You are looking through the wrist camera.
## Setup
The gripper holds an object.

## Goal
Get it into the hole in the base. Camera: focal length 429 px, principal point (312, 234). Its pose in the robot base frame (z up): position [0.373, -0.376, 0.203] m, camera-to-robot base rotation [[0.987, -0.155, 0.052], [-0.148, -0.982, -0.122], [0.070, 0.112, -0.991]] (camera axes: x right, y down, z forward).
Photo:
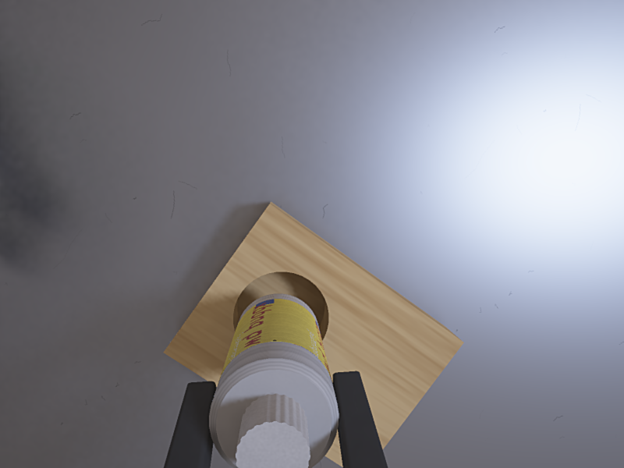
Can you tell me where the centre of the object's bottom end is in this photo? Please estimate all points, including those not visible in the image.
(278, 331)
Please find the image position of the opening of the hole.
(281, 318)
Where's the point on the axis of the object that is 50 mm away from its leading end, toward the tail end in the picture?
(275, 394)
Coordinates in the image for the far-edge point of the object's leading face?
(277, 365)
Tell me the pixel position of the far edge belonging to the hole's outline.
(280, 364)
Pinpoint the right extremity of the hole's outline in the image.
(328, 318)
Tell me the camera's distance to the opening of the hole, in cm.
17.7 cm
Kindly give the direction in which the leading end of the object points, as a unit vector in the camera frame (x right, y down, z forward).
[-0.06, -0.12, 0.99]
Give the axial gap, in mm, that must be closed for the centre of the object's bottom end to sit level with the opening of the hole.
6.6 mm
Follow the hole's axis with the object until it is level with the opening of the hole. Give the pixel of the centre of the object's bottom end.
(278, 326)
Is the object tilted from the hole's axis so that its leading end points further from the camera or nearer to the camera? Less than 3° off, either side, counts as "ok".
ok
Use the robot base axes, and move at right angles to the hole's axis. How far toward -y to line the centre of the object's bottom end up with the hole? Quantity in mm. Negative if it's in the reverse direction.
-2.9
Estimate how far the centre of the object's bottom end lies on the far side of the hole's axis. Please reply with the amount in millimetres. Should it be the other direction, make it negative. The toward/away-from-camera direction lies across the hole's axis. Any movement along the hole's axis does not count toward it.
+3.2
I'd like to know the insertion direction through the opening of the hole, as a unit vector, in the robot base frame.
[0.00, 0.00, -1.00]
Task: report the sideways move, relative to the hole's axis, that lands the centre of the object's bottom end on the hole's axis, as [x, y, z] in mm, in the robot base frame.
[1.7, 2.9, 0.0]
